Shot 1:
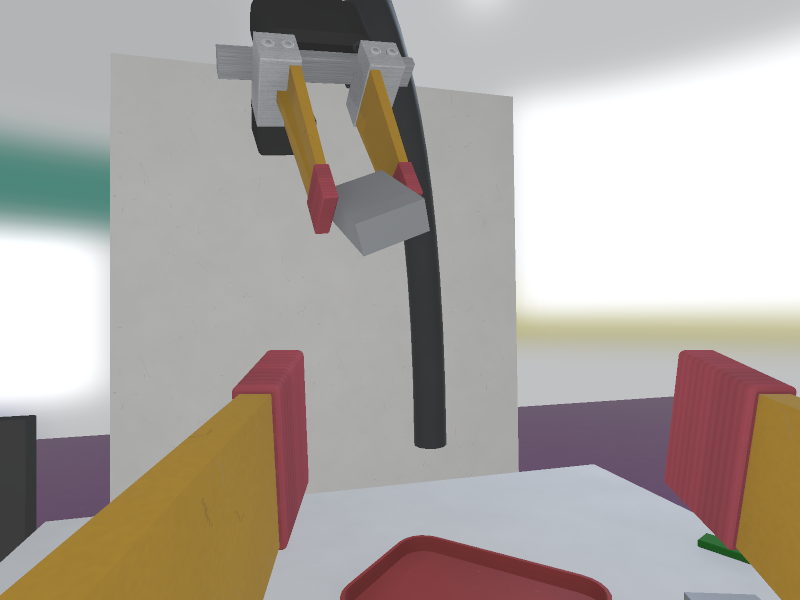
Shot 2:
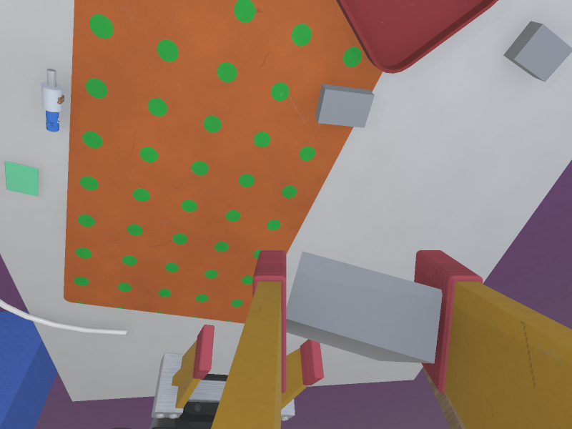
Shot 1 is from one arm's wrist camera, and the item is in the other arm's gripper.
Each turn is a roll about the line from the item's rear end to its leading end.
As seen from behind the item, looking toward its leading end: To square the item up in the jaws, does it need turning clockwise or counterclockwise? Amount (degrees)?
counterclockwise, 16°
